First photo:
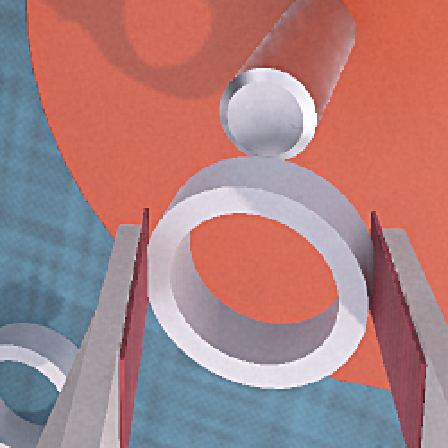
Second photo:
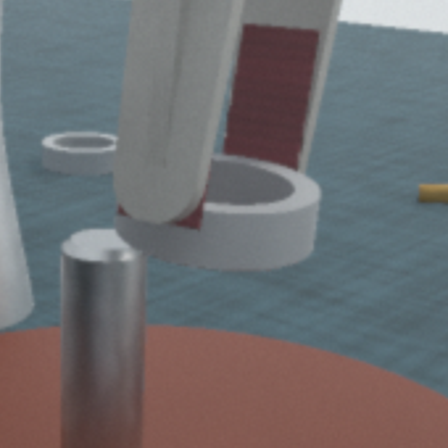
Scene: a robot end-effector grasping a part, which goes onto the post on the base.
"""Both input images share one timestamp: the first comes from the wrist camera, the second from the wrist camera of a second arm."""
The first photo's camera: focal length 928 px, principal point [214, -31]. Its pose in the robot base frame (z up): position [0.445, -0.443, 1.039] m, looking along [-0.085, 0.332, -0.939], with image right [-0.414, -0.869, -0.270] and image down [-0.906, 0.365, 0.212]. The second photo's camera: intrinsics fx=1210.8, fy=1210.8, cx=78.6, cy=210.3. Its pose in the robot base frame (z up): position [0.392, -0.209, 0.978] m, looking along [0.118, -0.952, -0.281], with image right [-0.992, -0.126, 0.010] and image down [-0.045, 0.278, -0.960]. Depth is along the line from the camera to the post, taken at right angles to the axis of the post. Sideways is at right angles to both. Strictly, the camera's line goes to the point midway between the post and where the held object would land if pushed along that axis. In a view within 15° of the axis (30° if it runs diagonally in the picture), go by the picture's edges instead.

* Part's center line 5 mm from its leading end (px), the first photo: [259, 273]
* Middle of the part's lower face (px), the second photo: [213, 235]

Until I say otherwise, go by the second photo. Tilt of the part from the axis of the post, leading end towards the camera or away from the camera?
Away
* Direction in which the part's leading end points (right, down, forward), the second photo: [-0.07, 0.95, 0.32]
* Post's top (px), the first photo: [265, 119]
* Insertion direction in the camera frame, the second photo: [-0.01, 0.96, 0.28]
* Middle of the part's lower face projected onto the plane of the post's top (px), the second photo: [212, 257]

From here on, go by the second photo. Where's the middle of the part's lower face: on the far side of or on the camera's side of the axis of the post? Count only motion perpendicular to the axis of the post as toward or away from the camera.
Camera's side

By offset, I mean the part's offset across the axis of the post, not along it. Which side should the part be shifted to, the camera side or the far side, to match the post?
The far side, 8 mm.
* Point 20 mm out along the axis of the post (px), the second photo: [106, 119]
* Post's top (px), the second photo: [104, 238]
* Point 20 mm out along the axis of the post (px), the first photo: [229, 178]
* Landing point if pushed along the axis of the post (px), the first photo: [272, 241]
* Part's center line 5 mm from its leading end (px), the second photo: [216, 205]

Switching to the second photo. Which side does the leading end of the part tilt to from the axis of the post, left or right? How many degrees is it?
Left, 3°
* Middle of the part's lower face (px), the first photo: [267, 253]
